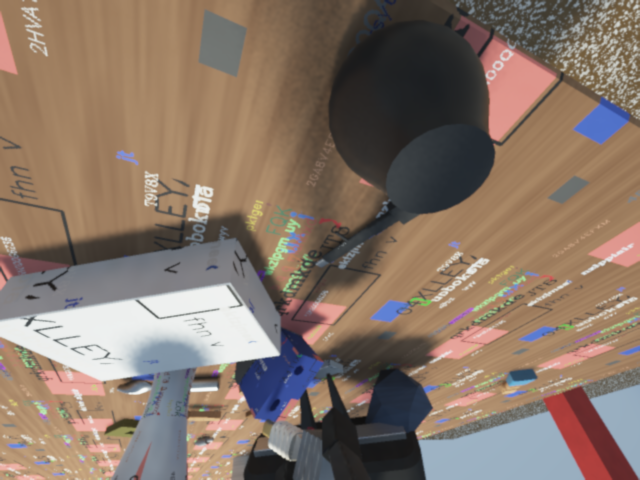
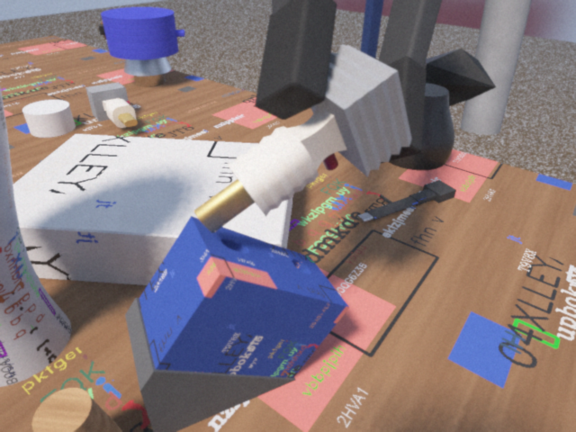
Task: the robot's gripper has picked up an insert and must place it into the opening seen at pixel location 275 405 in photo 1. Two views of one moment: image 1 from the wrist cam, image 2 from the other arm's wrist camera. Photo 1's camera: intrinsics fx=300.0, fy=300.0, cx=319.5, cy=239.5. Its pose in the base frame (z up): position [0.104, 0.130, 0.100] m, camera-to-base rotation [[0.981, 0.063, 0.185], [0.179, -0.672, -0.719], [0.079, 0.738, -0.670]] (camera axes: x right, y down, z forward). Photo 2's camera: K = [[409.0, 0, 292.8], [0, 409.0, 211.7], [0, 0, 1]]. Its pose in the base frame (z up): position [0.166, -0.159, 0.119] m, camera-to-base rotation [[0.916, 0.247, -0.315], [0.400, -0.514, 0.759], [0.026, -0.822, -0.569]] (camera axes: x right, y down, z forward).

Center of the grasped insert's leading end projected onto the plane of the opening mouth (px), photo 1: [263, 421]
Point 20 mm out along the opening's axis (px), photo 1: [288, 430]
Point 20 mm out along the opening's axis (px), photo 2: [274, 186]
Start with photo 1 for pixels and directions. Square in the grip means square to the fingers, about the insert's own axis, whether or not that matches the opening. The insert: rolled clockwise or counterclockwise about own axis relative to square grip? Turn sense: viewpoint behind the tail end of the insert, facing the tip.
Counterclockwise
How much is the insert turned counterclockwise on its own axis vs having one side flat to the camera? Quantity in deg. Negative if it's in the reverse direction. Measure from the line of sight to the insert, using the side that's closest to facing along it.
+20
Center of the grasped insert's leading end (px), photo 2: [203, 222]
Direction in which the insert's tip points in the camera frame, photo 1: [-0.71, 0.07, 0.70]
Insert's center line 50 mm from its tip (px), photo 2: [358, 108]
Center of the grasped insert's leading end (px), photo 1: [266, 426]
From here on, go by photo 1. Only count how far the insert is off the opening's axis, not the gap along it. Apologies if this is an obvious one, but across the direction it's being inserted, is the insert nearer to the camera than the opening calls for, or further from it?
further
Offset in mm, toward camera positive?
-7 mm
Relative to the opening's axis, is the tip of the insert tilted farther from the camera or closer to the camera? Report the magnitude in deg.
Farther, 15°
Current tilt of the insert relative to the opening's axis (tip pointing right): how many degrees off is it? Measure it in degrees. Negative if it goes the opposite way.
-21
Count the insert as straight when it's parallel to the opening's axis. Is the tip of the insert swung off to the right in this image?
No.
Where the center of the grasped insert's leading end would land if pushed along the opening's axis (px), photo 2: [196, 233]
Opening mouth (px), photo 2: [235, 245]
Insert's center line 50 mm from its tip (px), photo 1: [323, 461]
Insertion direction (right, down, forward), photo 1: [-0.52, -0.31, 0.79]
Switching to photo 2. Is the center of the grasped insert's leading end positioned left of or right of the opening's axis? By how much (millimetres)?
Left, 10 mm
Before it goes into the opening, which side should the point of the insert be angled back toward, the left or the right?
It should be angled back toward the right.
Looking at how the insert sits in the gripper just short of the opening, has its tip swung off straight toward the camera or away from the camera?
Its tip has swung 15° toward the camera.
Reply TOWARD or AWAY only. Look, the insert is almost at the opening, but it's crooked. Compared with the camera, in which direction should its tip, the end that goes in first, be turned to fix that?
AWAY
